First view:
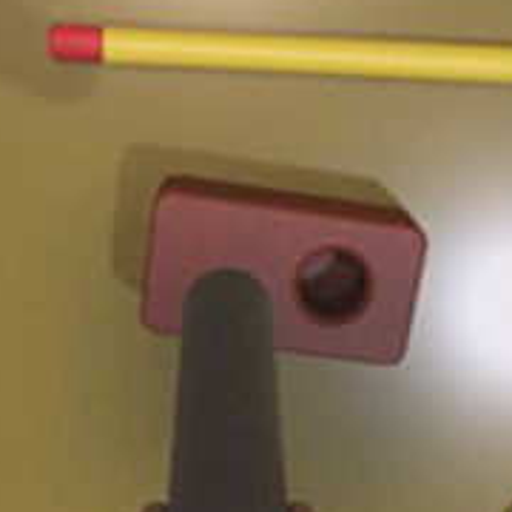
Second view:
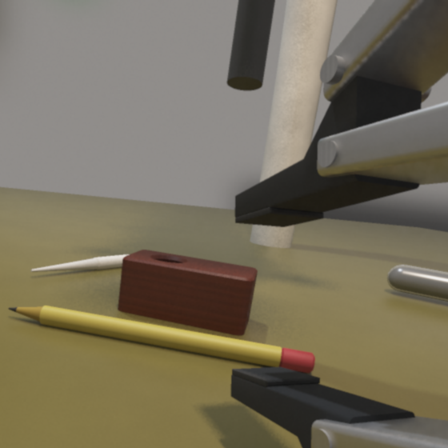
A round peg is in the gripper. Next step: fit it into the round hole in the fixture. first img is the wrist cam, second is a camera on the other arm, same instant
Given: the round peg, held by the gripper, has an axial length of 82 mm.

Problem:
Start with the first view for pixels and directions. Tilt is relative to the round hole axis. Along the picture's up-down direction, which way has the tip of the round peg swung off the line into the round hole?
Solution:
Upward

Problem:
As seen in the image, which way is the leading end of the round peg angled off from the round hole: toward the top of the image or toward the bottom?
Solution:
top
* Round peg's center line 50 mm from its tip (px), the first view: [227, 454]
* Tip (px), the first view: [227, 311]

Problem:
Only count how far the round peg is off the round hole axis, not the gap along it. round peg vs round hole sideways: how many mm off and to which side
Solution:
24.5 mm, left

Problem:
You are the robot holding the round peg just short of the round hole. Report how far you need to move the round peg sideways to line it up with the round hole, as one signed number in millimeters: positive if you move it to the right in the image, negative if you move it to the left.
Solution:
+24.5 mm
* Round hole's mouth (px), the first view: [333, 286]
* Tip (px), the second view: [244, 84]
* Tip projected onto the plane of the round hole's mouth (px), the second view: [215, 270]
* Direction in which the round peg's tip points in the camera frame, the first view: [0.00, -0.55, 0.84]
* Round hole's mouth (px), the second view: [168, 258]
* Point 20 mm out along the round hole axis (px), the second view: [173, 219]
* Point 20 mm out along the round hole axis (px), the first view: [339, 306]

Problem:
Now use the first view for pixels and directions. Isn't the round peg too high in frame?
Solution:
Yes

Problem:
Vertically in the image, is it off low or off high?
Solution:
High
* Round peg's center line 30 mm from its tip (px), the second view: [255, 10]
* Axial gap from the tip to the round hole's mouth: 82.5 mm
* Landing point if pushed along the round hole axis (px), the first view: [229, 226]
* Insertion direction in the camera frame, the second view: [-0.12, 0.96, 0.25]

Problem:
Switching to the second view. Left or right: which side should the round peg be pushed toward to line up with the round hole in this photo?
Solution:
left

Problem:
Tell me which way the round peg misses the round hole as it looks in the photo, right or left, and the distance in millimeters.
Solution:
Right, 23.8 millimeters
